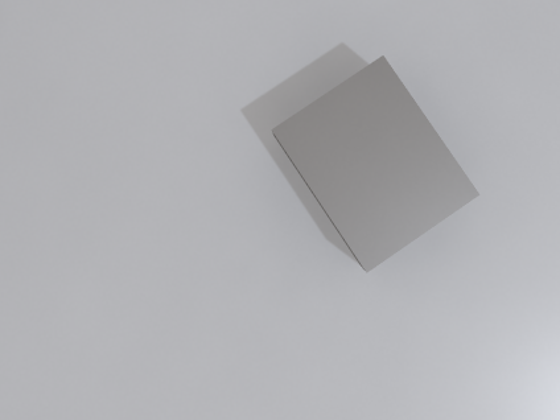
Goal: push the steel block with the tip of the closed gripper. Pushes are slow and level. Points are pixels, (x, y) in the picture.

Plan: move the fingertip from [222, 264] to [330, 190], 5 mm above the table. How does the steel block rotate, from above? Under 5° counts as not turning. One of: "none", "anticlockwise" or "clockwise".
none
